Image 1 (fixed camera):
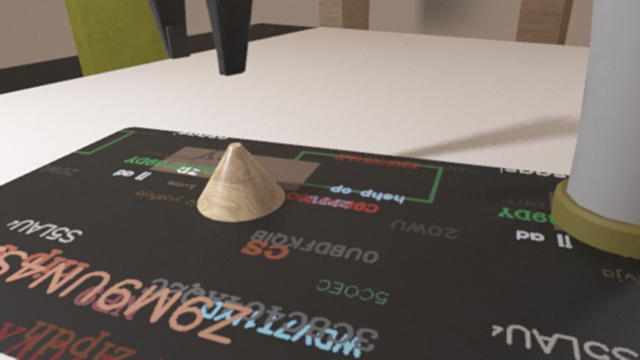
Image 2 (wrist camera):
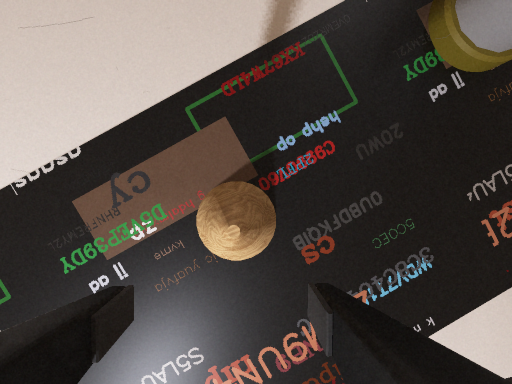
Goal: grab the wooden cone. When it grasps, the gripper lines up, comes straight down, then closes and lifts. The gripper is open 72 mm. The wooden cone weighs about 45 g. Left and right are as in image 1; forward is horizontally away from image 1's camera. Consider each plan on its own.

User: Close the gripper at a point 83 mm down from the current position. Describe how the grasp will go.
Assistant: It slips out of the fingers as they lift.

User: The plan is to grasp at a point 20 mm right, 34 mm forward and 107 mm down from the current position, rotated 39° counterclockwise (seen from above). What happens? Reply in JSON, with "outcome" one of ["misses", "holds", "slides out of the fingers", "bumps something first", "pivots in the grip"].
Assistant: {"outcome": "slides out of the fingers"}
